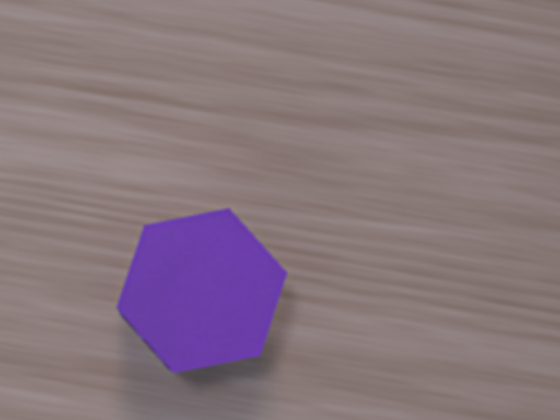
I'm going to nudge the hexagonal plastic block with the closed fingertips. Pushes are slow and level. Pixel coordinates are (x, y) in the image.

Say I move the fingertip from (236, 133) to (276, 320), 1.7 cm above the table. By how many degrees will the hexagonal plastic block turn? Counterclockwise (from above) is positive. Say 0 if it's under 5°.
-67
